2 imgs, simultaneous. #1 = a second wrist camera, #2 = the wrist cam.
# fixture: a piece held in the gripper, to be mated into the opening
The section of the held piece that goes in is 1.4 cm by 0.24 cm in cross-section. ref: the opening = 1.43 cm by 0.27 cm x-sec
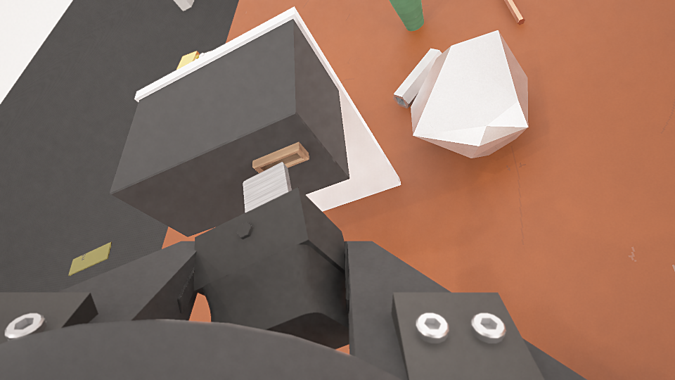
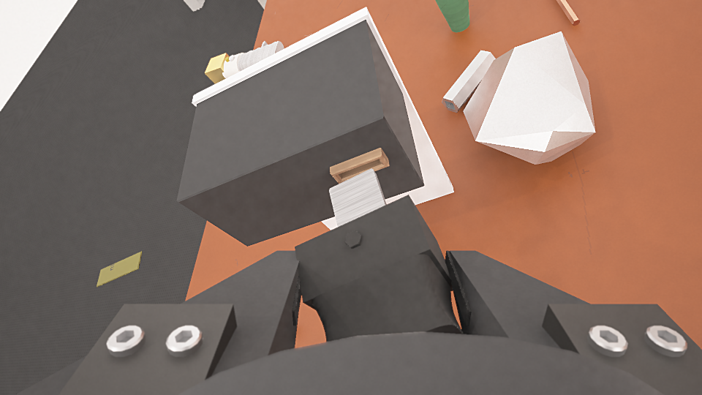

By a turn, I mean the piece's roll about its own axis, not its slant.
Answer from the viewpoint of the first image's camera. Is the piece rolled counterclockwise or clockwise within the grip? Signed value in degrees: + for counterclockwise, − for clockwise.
25
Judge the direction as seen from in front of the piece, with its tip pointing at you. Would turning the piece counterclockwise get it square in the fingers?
Yes
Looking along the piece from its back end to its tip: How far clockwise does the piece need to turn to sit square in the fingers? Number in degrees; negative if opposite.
25
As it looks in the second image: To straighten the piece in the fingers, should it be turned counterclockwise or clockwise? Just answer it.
Clockwise
